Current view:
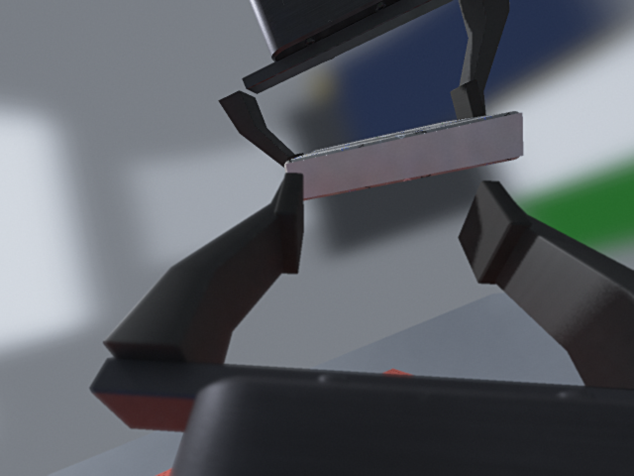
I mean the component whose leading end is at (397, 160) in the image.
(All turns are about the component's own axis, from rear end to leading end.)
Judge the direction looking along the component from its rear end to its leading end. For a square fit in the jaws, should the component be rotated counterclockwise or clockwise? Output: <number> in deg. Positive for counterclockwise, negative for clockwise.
-10
